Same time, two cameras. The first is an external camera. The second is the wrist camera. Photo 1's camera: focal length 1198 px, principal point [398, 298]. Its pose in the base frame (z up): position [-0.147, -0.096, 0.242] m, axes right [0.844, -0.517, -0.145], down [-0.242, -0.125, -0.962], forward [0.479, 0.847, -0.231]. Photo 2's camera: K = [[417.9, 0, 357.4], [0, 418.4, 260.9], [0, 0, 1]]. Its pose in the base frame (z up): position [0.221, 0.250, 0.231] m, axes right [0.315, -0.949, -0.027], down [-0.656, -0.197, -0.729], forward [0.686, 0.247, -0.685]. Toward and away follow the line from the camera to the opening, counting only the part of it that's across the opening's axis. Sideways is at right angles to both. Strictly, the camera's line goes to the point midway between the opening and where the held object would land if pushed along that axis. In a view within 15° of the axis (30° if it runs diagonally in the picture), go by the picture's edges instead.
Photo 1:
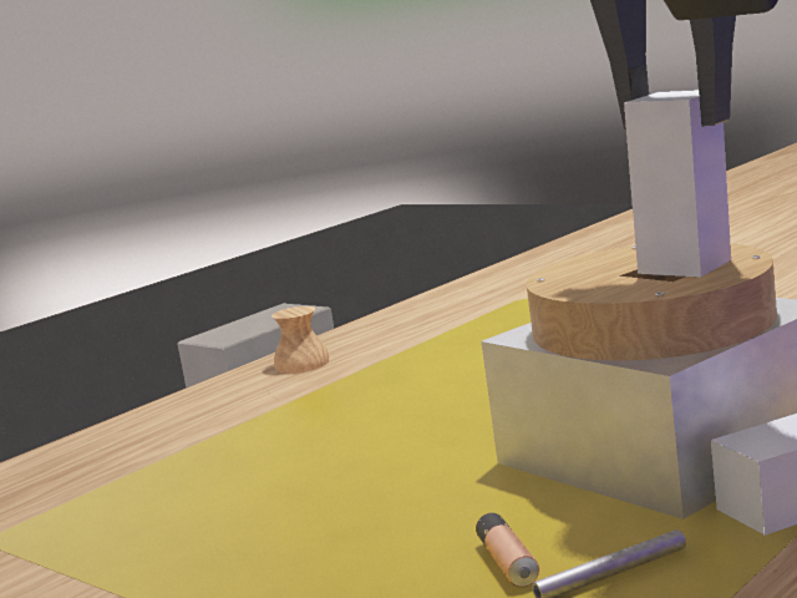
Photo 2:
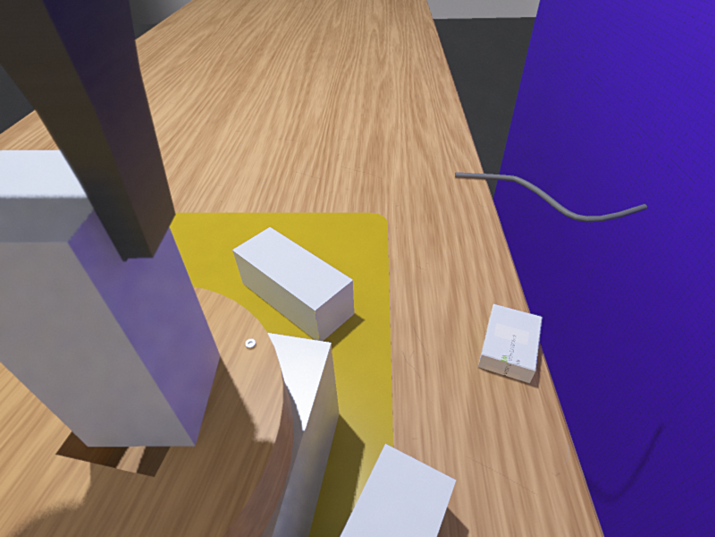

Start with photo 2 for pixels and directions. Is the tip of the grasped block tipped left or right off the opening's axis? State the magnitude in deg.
1° left

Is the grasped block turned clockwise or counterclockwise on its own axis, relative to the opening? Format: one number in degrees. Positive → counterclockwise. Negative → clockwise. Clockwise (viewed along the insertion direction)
12

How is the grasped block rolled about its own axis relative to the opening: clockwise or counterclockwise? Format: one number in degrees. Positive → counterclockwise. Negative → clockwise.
12
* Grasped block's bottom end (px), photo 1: [684, 266]
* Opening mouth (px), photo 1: [668, 270]
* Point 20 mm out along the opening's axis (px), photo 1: [664, 231]
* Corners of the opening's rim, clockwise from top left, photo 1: [617, 276], [663, 259], [718, 264], [673, 281]
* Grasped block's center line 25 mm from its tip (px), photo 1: [681, 218]
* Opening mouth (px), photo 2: [136, 412]
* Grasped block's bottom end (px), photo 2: [160, 397]
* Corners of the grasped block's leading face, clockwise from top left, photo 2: [130, 356], [220, 355], [195, 446], [88, 446]
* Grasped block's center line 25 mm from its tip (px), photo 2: [133, 356]
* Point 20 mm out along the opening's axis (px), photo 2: [111, 381]
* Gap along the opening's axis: 0.0006 m
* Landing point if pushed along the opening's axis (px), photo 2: [160, 398]
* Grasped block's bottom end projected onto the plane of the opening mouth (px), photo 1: [684, 267]
